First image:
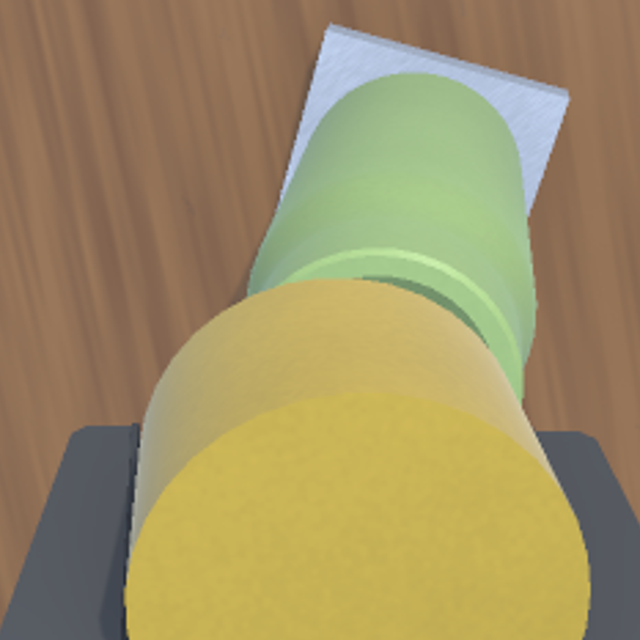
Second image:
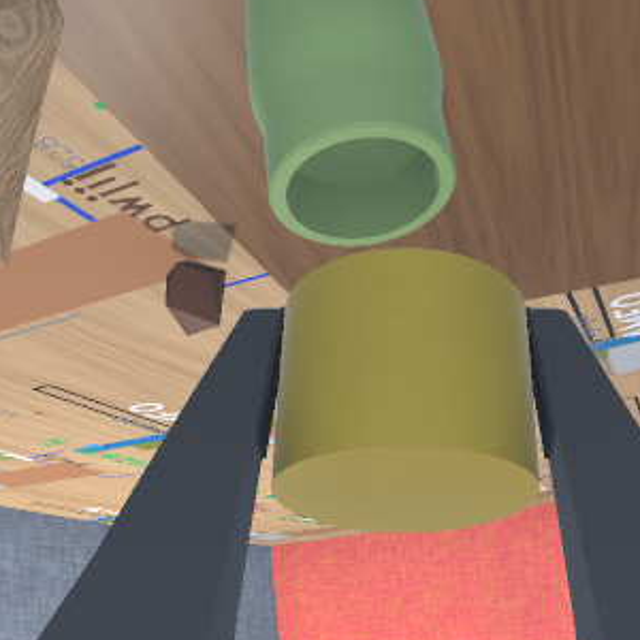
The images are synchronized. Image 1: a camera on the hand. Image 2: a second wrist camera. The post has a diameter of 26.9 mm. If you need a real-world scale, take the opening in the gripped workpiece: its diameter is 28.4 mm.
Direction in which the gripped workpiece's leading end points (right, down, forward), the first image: [0.01, -0.41, 0.91]
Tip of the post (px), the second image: (363,191)
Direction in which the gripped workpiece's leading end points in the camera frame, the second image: [0.00, -0.85, 0.53]
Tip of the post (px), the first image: (376,389)
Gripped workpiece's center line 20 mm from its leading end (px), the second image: (405,462)
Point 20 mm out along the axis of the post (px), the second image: (384,311)
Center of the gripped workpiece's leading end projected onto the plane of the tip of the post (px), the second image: (382,195)

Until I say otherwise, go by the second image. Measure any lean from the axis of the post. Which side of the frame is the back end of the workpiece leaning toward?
Left
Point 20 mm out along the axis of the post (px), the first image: (362,477)
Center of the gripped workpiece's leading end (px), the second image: (405,316)

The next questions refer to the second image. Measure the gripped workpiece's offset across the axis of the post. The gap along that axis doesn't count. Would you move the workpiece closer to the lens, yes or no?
Yes

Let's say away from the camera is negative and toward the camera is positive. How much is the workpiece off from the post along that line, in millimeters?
-1.7 mm
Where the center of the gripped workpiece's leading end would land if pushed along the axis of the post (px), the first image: (349,372)
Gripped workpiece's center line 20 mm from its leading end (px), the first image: (351,578)
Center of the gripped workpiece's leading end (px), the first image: (330,460)

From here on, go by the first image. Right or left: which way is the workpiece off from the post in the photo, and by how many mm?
Left, 2.8 mm

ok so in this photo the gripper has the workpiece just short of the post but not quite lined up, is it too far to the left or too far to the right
too far to the left
